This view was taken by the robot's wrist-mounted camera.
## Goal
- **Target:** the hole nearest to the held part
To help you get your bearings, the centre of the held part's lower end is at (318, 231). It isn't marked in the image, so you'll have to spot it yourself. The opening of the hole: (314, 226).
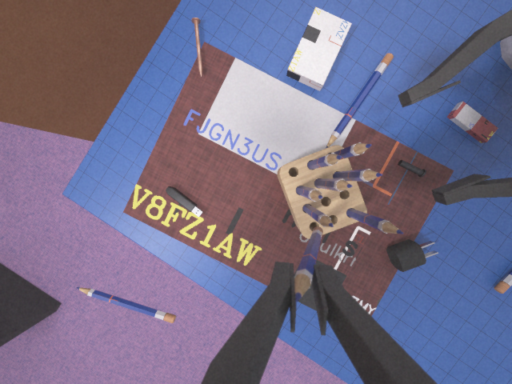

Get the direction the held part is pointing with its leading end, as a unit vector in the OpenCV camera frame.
[0.31, -0.05, 0.95]
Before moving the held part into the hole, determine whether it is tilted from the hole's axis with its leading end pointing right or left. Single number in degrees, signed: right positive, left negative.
+17
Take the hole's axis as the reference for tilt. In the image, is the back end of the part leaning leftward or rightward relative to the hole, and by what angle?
Leftward, 17°
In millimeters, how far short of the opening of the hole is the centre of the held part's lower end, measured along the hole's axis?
Unclear at this size: probably 13 to 39 mm. A closer look would help.
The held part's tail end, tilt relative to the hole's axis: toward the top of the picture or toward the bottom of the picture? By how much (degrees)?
0 degrees
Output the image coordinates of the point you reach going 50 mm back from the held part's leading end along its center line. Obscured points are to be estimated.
(313, 245)
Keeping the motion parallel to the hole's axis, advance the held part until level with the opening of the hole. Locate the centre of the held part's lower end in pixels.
(314, 227)
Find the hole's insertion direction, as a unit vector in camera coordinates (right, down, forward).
[0.02, -0.05, 1.00]
